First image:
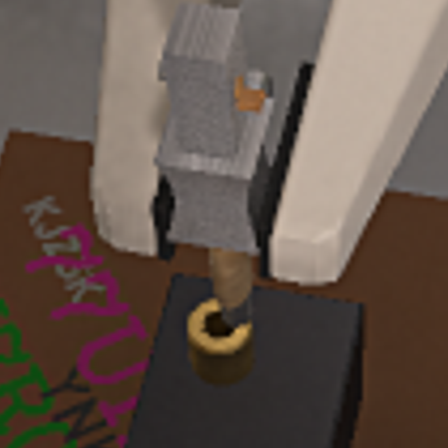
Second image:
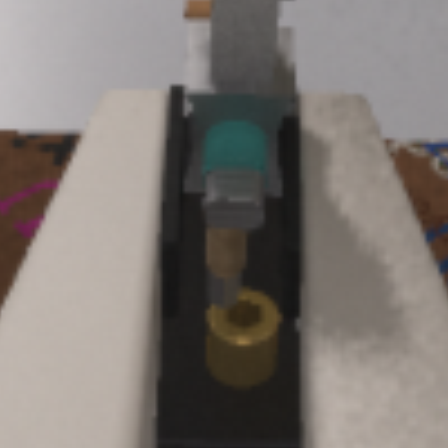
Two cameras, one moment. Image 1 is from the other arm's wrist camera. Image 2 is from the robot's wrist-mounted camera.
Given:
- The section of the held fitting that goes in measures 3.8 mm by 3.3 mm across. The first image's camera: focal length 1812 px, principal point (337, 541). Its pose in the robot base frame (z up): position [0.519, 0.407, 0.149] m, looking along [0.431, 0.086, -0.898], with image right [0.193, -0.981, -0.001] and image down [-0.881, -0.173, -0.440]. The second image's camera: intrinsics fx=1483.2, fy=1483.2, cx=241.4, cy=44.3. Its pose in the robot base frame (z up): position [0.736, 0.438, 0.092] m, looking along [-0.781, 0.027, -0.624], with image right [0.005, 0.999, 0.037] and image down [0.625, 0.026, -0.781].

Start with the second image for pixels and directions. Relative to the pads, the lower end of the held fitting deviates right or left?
Left

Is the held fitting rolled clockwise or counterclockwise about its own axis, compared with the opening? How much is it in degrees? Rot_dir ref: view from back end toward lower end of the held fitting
Can't tell exactly from this view: somewhere between 10 degrees clockwise and 27 degrees counterclockwise. A closer look or another angle would help.

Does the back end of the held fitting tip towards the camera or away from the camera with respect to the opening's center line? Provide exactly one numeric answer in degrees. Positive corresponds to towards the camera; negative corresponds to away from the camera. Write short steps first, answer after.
Lower end at (222, 296)
30 mm back along its center line: (238, 82)
If it were straight, that would be at (231, 81)
The difference has a component of 0.9 px towards the camera
At about 6.85 px/mm, that's 0.9 / 6.85 = 0.1 mm
Its back end leans asin(0.1 / 30) = 0° that way
Final answer: 0
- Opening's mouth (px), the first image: (219, 324)
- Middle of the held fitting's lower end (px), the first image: (237, 316)
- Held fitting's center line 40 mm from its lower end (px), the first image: (208, 83)
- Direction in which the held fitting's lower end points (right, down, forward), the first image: [0.02, 0.45, 0.89]
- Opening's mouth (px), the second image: (243, 313)
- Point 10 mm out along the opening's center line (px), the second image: (247, 249)
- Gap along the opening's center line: 2.6 mm
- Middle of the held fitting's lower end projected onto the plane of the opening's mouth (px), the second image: (222, 312)
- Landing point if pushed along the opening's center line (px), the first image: (238, 328)
